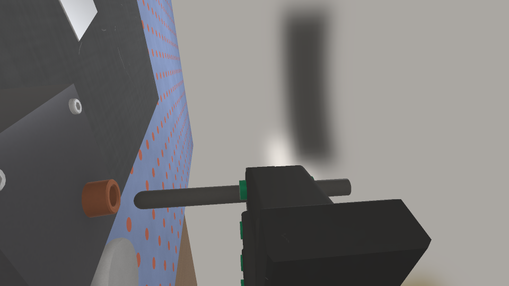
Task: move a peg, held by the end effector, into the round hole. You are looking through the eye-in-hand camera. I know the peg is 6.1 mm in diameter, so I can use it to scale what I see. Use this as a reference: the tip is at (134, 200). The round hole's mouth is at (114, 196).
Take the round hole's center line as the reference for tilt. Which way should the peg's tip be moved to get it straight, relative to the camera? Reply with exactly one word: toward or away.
toward
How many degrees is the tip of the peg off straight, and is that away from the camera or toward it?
2°, away from the camera
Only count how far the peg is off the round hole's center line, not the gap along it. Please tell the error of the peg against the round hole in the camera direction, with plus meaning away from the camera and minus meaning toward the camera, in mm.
+4.0 mm
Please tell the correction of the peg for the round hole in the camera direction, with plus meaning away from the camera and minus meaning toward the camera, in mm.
-4.0 mm
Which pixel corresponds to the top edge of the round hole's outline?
(113, 185)
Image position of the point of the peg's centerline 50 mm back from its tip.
(281, 191)
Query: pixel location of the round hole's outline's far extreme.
(118, 195)
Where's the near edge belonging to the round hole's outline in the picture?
(110, 196)
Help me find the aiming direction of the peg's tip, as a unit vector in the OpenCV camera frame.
[-0.99, 0.05, -0.10]
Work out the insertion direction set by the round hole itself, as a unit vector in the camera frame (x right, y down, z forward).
[-0.98, 0.12, -0.15]
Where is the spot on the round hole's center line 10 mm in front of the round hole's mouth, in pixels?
(147, 191)
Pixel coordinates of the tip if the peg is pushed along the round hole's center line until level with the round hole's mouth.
(119, 202)
